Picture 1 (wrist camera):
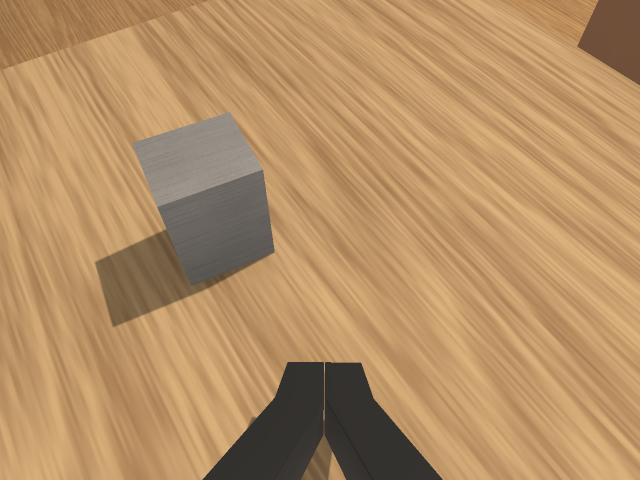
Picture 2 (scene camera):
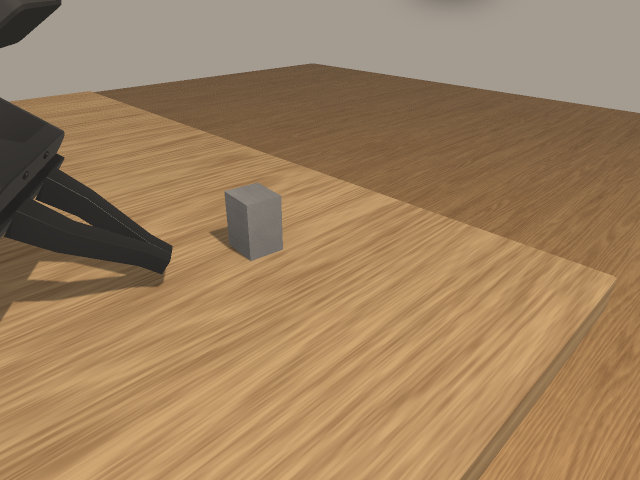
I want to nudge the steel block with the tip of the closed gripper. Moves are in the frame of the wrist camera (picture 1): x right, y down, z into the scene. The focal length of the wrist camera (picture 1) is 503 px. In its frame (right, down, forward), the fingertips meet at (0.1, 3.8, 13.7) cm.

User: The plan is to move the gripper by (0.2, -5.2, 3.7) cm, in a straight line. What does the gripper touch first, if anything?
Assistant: Nothing

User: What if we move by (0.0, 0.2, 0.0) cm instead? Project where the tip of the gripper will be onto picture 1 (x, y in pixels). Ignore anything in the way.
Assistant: (324, 388)
